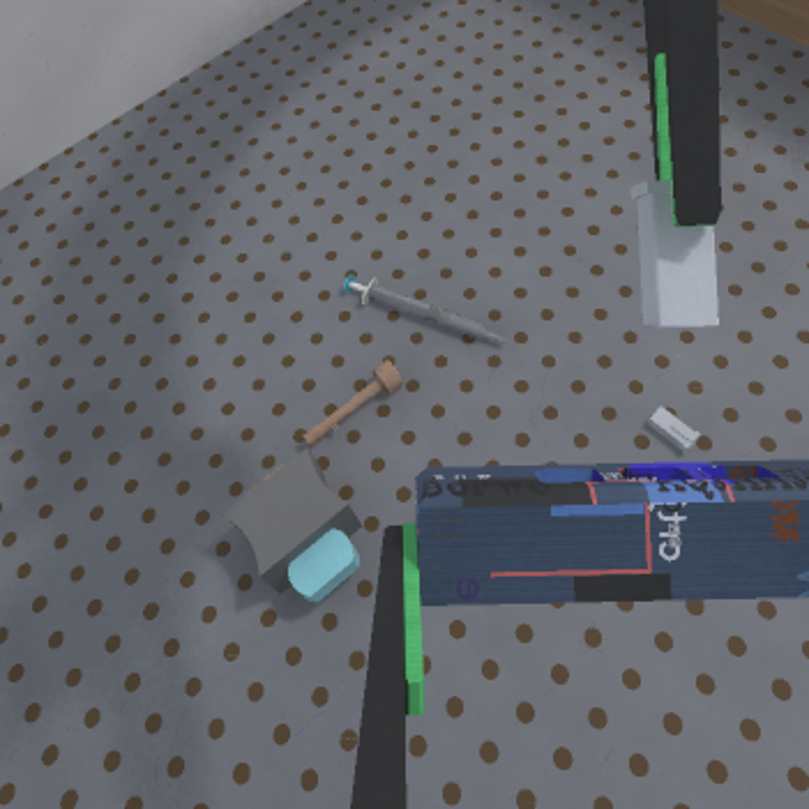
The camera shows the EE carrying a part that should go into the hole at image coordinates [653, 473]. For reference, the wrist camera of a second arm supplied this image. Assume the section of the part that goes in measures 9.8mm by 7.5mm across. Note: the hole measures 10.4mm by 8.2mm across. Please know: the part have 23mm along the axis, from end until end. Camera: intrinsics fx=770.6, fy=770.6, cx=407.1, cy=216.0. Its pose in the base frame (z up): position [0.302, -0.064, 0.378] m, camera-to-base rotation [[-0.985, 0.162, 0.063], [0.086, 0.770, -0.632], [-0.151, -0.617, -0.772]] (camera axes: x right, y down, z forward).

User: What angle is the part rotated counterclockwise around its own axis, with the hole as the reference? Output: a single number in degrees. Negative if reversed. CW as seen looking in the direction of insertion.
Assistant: 1
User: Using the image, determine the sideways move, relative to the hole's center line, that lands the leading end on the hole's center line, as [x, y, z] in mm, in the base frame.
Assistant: [4.3, -2.3, -2.3]
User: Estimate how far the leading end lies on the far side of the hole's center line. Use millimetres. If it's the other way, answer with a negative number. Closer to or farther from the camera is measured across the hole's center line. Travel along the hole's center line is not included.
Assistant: -2
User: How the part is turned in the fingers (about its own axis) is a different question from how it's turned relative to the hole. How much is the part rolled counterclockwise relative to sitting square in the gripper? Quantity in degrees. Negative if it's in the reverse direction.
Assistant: 12
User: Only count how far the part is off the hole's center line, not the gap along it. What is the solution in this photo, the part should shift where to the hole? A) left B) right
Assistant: A
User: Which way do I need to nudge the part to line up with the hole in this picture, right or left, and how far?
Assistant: Left, 5 mm
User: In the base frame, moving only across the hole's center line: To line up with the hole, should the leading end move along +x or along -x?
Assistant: +x
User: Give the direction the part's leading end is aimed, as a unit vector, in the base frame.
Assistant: [0.14, 0.83, -0.54]
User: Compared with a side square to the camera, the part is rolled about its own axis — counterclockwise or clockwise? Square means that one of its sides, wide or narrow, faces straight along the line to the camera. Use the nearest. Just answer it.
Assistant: counterclockwise
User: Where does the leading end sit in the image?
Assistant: (680, 326)
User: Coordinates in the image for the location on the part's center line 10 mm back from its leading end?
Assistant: (676, 263)
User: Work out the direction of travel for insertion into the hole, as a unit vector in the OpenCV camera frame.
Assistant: [0.02, 1.00, -0.08]
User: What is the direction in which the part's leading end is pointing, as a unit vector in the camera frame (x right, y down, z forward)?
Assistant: [0.02, 1.00, -0.10]
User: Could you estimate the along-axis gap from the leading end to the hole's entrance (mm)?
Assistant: 24 mm
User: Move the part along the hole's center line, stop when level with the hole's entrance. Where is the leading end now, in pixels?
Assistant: (686, 479)
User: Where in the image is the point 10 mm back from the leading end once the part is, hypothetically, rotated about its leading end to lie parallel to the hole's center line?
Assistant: (677, 263)
